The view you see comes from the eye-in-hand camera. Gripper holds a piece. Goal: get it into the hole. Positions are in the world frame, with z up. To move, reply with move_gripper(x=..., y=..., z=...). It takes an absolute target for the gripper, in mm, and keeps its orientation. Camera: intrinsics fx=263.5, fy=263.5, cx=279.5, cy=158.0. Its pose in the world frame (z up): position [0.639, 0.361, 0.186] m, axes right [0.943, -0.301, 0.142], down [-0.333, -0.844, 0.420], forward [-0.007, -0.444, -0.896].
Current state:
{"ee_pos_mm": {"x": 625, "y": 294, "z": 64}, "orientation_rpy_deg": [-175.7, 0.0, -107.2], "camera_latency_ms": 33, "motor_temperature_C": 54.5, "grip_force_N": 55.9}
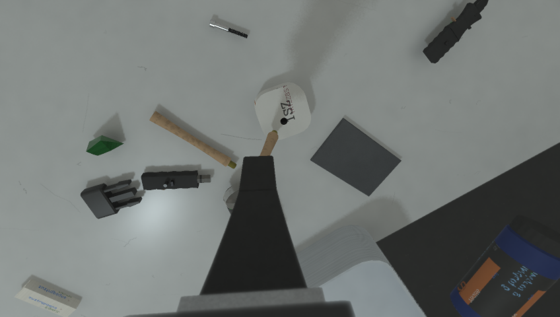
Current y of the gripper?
294 mm

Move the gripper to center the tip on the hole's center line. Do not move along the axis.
move_gripper(x=634, y=299, z=64)
